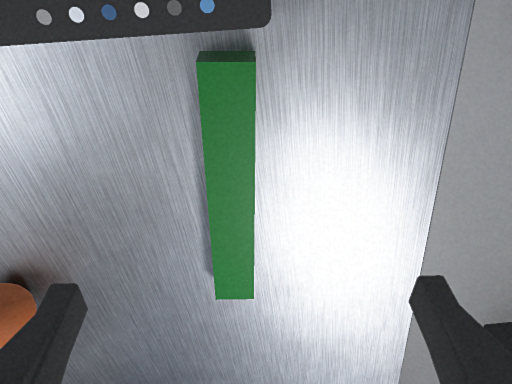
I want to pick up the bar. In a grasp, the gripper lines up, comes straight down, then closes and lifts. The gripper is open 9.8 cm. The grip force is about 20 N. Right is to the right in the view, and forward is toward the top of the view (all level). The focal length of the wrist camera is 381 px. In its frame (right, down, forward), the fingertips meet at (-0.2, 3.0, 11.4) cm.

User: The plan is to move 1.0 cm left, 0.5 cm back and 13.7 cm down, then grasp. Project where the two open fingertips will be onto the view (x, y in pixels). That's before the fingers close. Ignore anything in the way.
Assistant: (147, 114) and (312, 112)

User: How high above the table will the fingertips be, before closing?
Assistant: 1.1 cm

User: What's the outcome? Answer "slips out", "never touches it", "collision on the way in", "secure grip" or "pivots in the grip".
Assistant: secure grip

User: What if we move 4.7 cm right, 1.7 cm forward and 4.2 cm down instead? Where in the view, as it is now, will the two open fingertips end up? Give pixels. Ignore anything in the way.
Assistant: (240, 167) and (507, 163)

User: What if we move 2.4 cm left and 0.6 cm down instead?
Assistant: (12, 282) and (330, 275)
